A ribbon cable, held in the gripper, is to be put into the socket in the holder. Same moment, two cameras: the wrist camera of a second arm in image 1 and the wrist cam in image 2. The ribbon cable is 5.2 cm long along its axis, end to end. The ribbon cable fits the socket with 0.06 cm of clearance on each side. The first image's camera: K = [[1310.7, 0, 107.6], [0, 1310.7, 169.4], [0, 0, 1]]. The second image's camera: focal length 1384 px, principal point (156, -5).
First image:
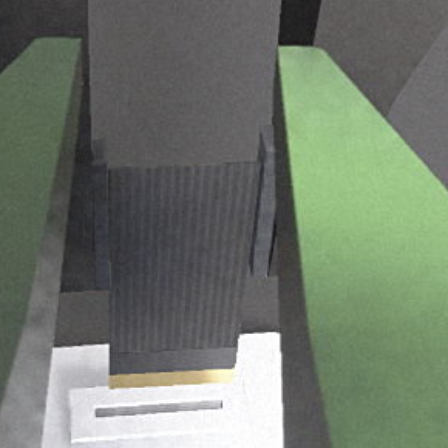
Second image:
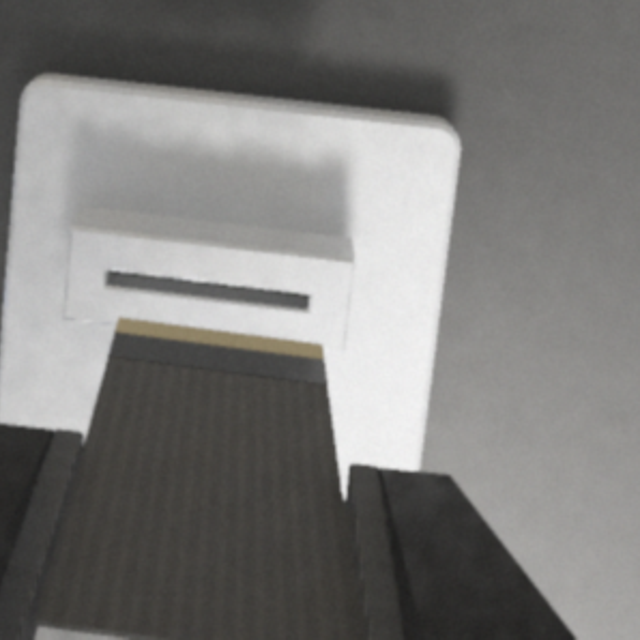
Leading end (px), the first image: (171, 384)
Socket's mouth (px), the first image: (158, 407)
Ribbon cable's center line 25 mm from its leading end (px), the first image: (177, 290)
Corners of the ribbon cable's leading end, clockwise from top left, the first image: (110, 385), (231, 379), (232, 382), (110, 389)
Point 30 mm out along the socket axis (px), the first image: (161, 301)
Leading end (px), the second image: (219, 333)
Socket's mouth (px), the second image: (207, 290)
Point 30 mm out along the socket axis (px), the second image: (189, 416)
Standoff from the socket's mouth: 8.5 mm
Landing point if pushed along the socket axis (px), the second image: (223, 302)
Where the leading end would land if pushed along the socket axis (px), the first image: (170, 411)
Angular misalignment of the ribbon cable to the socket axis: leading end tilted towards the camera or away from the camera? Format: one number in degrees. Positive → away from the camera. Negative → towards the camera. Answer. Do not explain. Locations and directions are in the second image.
1
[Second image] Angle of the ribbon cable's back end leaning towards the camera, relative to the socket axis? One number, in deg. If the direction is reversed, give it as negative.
1
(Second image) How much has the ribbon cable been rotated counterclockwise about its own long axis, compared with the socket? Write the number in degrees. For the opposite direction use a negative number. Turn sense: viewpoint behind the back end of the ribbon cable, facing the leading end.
-1
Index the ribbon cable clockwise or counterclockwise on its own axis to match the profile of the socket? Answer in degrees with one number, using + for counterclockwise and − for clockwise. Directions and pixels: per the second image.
1
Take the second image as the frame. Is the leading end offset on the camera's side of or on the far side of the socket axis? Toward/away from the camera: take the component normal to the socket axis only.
Far side
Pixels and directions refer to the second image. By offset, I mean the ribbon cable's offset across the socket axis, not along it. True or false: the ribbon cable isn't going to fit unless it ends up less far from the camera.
True
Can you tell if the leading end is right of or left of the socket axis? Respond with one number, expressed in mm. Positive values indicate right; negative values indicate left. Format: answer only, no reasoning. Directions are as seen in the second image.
1.8
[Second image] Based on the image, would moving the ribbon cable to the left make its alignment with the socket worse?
No
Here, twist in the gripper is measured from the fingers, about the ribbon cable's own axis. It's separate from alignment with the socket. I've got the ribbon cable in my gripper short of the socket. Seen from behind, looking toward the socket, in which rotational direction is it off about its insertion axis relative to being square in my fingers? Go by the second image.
Clockwise
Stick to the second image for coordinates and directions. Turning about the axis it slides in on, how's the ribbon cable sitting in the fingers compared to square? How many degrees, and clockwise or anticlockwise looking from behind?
2 degrees clockwise
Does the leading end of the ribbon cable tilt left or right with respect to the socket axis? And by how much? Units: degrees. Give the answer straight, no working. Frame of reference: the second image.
1° left
